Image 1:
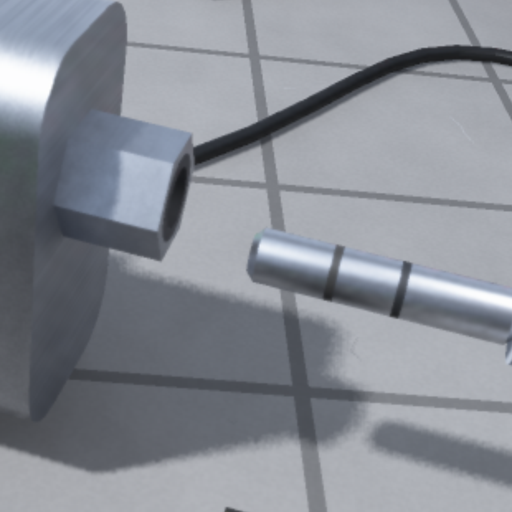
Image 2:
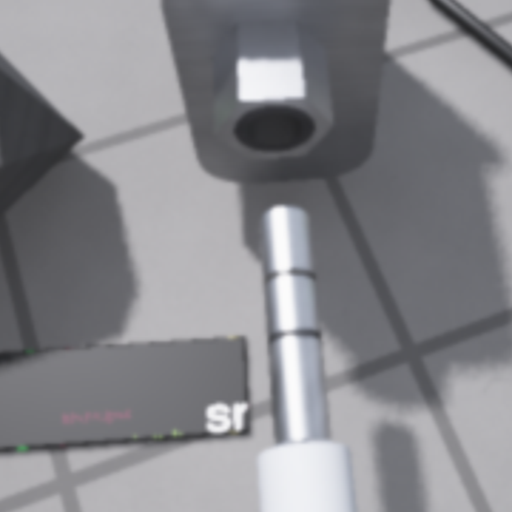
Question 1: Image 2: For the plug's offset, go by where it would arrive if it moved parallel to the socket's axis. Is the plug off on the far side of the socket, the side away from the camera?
Yes
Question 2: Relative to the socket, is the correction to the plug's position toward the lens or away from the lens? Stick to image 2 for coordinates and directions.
Toward the lens
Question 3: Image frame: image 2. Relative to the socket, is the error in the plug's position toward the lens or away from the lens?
Away from the lens
